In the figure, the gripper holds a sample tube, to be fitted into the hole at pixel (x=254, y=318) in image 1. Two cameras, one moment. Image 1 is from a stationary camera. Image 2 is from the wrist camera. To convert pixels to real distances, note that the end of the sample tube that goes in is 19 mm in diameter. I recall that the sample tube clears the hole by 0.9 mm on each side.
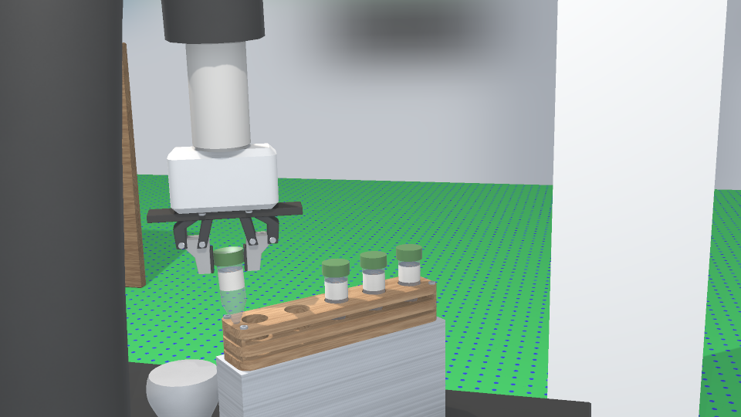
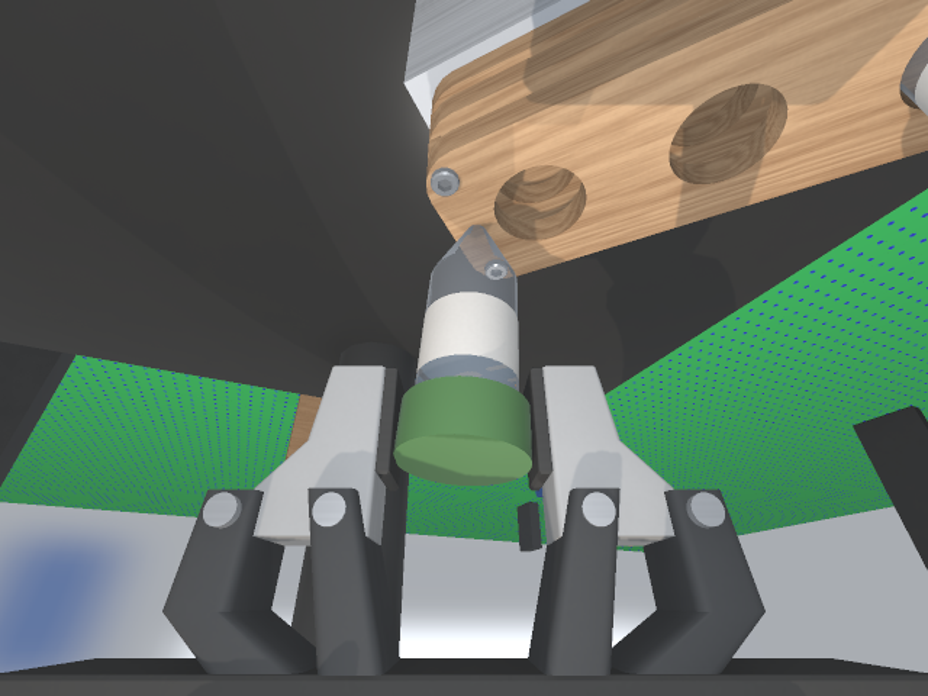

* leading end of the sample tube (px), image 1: [236, 322]
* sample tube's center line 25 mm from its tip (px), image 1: [232, 291]
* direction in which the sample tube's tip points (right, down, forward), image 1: [0.09, 0.98, 0.18]
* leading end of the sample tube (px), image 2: [476, 232]
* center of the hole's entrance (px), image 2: [539, 206]
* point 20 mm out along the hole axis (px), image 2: [548, 271]
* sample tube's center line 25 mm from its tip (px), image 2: [471, 311]
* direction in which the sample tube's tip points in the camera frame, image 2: [0.06, -0.81, 0.58]
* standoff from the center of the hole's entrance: 0 mm
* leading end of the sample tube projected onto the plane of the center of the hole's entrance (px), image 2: [476, 231]
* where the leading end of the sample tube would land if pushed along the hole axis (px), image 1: [236, 323]
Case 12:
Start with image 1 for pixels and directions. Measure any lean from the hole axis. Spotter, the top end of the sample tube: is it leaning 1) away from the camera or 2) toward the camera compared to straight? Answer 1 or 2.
1
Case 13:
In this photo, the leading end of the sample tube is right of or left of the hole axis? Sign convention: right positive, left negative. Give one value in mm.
-14
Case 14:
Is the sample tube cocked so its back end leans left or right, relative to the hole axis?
left
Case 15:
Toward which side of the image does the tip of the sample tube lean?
Right
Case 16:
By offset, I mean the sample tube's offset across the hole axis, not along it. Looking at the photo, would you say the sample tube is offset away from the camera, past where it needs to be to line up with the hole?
No
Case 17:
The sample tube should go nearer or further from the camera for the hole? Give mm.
Further, 8 mm.
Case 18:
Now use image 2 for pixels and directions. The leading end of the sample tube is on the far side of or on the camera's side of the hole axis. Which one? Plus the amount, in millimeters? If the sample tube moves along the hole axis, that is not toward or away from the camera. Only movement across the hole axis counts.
5 mm to the far side
